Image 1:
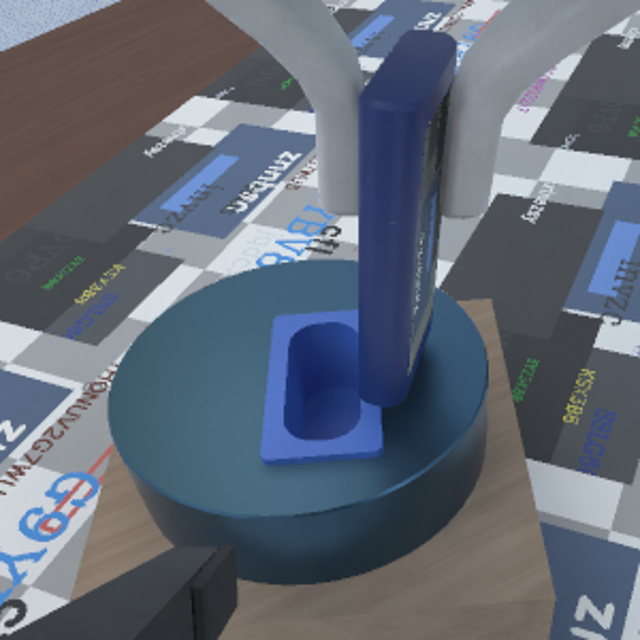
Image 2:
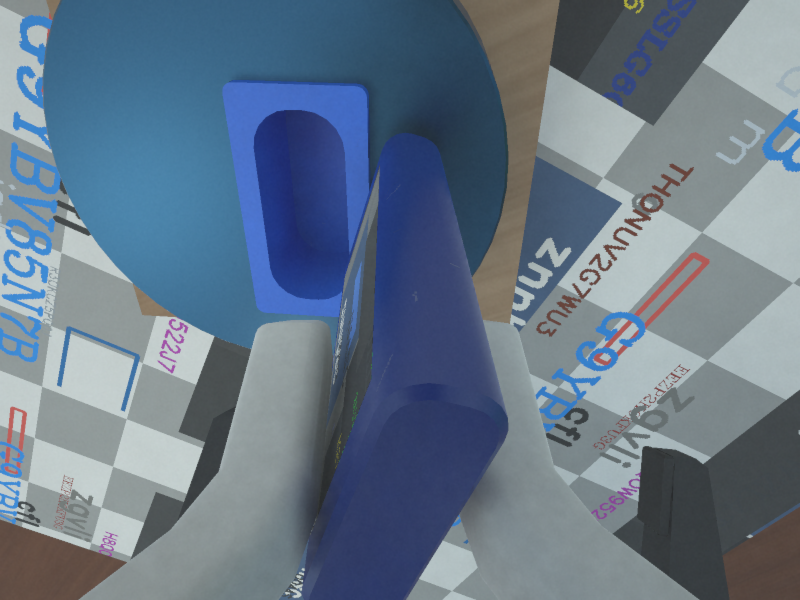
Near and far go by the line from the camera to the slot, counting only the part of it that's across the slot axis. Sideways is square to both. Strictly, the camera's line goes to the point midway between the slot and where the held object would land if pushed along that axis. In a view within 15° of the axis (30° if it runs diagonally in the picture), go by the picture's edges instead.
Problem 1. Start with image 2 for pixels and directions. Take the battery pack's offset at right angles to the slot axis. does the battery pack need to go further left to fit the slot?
yes
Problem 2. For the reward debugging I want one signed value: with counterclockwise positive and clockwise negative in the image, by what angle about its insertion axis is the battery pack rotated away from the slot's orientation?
-17°
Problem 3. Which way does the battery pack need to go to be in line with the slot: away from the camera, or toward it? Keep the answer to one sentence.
It needs to go away from the camera.
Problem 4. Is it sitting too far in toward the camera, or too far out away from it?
Too far in toward the camera
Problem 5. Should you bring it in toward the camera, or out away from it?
Out away from it
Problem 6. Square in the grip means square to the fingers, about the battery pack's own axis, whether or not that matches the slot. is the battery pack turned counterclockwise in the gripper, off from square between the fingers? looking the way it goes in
no
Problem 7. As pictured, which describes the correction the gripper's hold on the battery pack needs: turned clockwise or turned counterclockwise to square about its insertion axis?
It needs to be turned counterclockwise.
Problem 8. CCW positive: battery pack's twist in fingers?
-17°
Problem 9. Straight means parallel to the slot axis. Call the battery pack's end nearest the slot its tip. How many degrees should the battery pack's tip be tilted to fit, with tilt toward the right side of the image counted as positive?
6°
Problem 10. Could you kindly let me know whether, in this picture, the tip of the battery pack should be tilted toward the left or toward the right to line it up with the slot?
The tip should be tilted toward the right.
